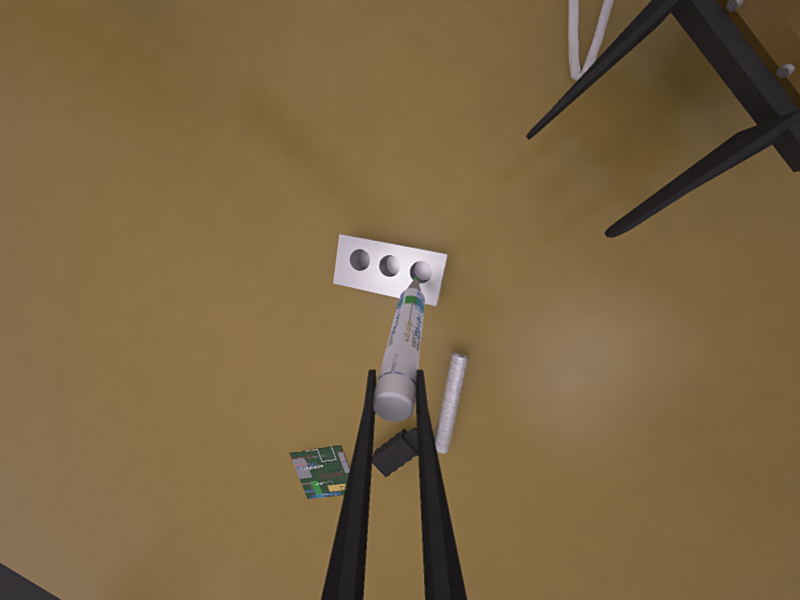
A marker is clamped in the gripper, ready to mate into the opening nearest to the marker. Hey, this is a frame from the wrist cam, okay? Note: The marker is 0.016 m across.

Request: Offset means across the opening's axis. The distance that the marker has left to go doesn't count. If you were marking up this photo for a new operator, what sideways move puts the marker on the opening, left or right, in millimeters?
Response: Right, 2 mm

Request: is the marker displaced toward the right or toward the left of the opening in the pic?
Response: toward the left

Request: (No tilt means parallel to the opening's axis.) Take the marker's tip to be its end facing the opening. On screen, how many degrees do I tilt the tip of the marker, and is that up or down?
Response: 19°, down

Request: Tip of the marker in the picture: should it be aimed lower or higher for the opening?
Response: lower

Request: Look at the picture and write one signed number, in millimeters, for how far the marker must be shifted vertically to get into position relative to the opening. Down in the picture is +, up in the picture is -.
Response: -3 mm

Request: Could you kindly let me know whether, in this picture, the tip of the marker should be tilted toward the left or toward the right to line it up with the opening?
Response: The tip should be tilted toward the right.

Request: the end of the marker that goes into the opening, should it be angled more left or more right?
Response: right

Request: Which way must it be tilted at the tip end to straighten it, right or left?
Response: right
